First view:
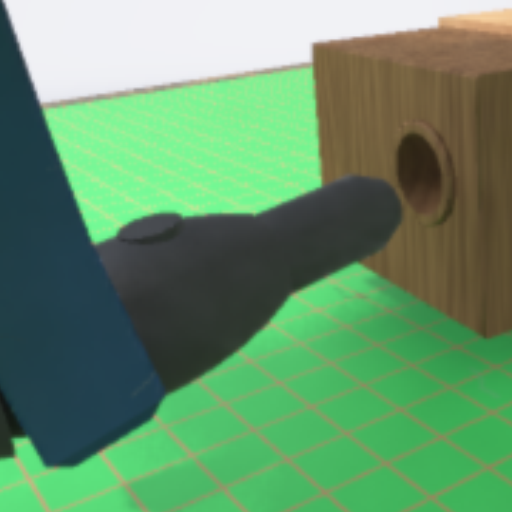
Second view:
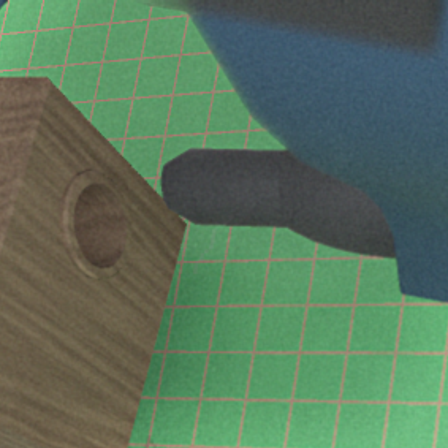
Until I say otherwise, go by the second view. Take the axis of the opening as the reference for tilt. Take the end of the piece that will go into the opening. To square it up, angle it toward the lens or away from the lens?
Away from the lens
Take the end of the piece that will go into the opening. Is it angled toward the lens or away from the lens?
Toward the lens
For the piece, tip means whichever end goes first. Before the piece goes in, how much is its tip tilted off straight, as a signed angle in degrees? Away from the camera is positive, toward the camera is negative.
-10°
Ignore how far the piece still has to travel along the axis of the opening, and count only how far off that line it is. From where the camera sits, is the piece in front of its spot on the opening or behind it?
behind
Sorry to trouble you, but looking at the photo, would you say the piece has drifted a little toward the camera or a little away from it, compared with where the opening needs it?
away
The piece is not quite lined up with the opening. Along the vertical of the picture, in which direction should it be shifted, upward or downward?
Downward
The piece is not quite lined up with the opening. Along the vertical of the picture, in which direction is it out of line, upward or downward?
Upward
